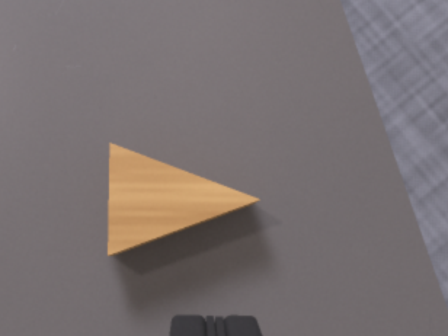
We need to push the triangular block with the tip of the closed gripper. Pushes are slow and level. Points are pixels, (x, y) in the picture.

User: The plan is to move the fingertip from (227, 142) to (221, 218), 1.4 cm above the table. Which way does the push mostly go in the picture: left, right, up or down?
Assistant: down

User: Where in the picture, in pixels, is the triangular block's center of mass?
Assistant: (159, 201)

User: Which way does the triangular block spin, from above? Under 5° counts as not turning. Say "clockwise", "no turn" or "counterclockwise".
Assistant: clockwise
